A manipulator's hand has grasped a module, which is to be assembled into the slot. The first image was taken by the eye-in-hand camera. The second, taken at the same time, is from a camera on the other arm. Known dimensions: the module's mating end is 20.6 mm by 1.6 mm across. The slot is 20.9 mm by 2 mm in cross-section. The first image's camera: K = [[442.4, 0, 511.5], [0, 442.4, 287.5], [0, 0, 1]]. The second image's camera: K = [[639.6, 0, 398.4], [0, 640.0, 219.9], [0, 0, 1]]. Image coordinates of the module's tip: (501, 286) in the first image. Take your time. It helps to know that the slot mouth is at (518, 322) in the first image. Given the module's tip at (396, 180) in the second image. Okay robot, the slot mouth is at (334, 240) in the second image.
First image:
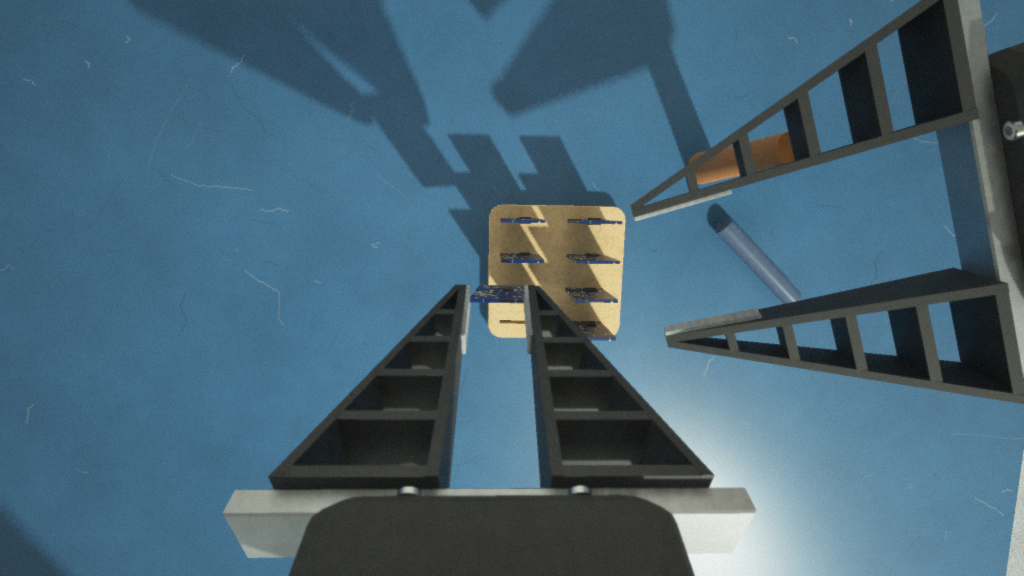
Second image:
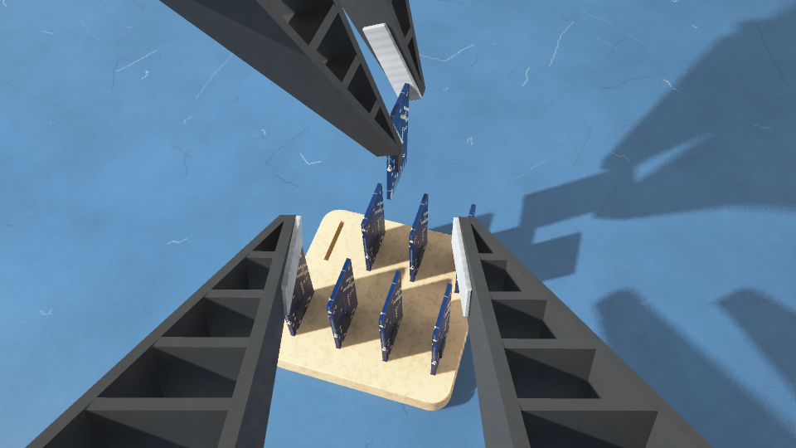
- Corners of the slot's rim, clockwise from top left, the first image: (499, 320), (536, 320), (536, 323), (499, 323)
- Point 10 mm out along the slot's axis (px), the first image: (518, 326)
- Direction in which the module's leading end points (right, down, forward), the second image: [-0.02, 0.63, 0.78]
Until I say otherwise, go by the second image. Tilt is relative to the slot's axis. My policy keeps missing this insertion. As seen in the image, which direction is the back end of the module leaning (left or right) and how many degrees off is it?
Right, 3 degrees
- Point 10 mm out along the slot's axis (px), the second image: (332, 226)
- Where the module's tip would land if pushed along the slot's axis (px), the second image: (399, 236)
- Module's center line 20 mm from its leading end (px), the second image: (397, 142)
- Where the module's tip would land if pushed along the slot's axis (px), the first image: (501, 275)
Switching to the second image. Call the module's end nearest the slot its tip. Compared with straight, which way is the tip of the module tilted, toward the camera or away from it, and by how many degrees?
Toward the camera, 3°
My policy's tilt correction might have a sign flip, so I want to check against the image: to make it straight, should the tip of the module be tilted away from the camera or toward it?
The tip should be tilted away from the camera.
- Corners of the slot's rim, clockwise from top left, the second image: (340, 220), (345, 221), (328, 260), (323, 259)
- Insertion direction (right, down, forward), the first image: [-0.03, -0.17, 0.99]
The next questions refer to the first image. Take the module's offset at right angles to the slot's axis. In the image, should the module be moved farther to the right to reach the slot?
Yes
